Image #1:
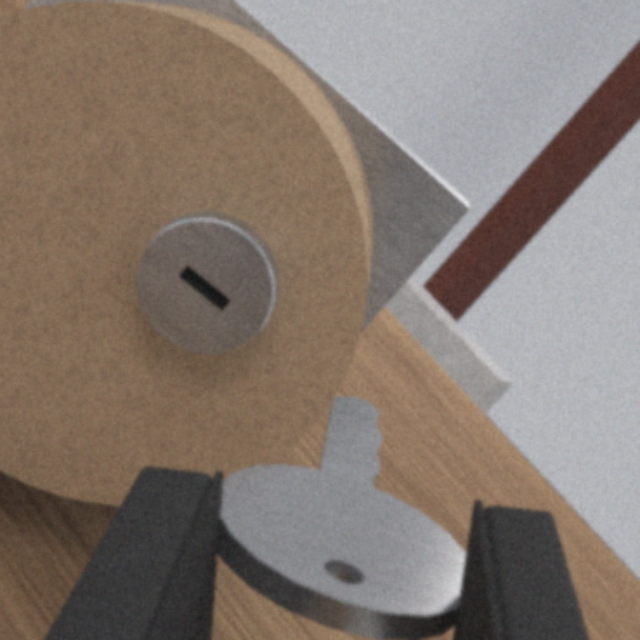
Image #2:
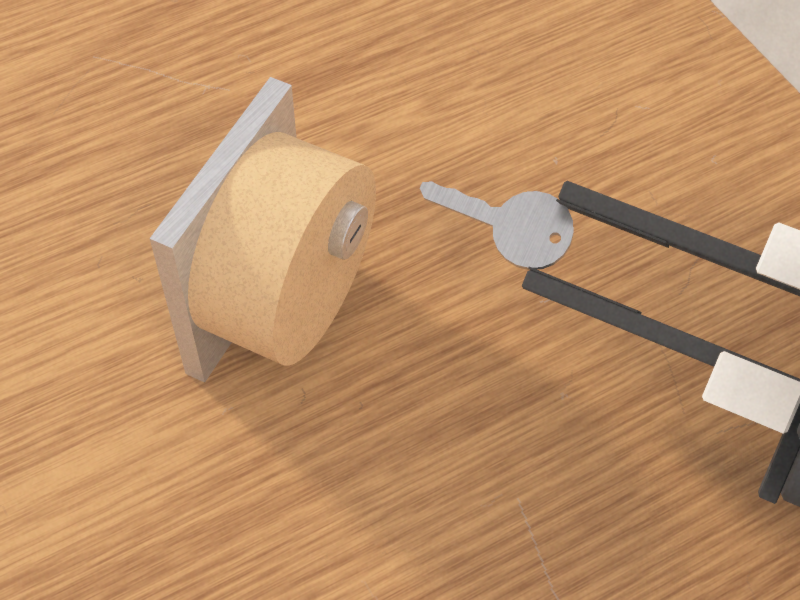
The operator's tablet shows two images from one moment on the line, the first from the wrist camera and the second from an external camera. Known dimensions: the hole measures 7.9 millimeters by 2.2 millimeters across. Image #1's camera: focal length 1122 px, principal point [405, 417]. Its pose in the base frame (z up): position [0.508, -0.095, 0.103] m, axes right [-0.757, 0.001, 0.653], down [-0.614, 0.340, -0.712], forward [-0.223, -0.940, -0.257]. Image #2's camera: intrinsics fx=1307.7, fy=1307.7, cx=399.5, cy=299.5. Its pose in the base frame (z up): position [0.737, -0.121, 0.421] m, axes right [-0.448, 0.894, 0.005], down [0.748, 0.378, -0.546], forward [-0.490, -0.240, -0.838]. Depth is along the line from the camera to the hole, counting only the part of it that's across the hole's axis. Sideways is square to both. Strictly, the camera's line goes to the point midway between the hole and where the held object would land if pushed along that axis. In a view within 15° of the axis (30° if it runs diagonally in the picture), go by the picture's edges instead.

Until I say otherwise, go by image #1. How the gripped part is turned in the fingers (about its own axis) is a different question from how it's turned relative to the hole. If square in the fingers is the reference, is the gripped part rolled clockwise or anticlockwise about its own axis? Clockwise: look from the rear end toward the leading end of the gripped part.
Clockwise
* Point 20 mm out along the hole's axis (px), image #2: [407, 254]
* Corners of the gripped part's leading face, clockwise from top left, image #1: [354, 396], [370, 402], [365, 414], [349, 409]
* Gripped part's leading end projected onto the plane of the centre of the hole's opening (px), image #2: [388, 173]
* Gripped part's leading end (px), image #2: [421, 186]
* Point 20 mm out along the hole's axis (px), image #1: [178, 325]
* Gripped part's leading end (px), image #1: [359, 405]
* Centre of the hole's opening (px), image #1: [205, 288]
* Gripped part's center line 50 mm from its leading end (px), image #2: [553, 238]
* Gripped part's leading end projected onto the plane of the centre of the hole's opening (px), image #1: [362, 376]
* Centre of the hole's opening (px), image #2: [355, 233]
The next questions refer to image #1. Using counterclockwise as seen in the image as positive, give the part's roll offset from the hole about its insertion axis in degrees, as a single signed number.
20.0
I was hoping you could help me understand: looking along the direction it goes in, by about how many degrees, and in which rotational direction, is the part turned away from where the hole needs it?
20.0° counterclockwise
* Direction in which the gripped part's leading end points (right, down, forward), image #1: [0.00, -0.34, 0.94]
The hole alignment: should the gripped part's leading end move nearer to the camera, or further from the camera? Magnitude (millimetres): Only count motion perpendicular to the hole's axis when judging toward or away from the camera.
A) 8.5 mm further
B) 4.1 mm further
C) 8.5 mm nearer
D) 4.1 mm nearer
D
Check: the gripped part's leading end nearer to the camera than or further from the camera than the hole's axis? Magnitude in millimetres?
Further, 4.1 mm
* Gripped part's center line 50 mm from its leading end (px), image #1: [339, 581]
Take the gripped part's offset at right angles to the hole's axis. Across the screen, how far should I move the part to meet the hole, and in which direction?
25.7 mm to the left
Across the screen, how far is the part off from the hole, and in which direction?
25.7 mm to the right
